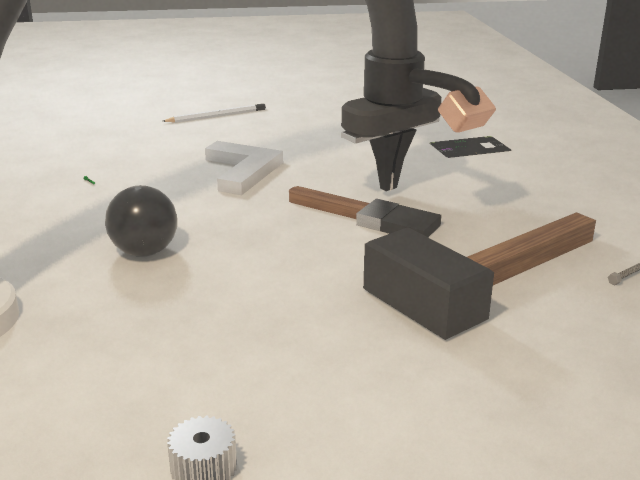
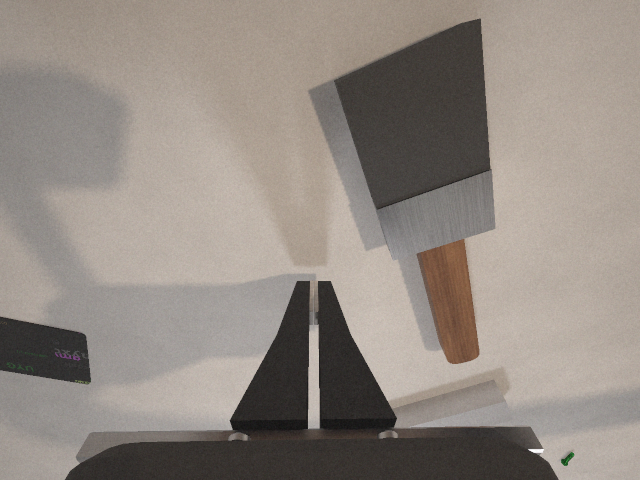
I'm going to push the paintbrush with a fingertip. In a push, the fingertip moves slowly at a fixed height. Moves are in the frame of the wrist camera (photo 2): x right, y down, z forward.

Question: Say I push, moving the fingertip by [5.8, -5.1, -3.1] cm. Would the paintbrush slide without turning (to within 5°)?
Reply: No
